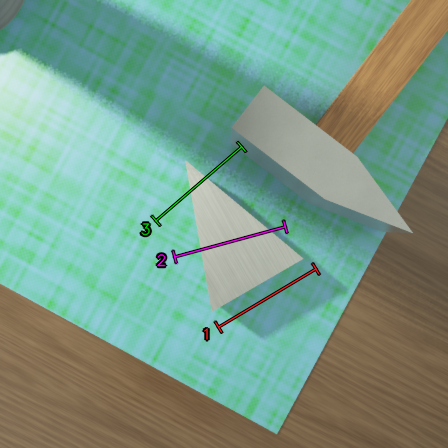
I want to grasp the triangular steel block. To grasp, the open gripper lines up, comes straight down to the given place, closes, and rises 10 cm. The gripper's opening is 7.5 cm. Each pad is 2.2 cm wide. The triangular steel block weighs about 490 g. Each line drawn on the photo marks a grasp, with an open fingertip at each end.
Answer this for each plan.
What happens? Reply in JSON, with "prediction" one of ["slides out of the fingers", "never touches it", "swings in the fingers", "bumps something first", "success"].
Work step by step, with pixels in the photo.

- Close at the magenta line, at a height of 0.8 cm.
Open fingertips: (174, 256) and (285, 226)
Way in: clear.
The fingers overlap it by 1.4 cm from their tips.
Width at the pads: 5.0 cm
Once gripped, the pads press on it about 20° from head-on.
Weight: about 490 g
Center of mass: (232, 242), 0.3 cm horizontally from the middle of where it's gripped
The pads can hold that.
Answer: {"prediction": "success"}
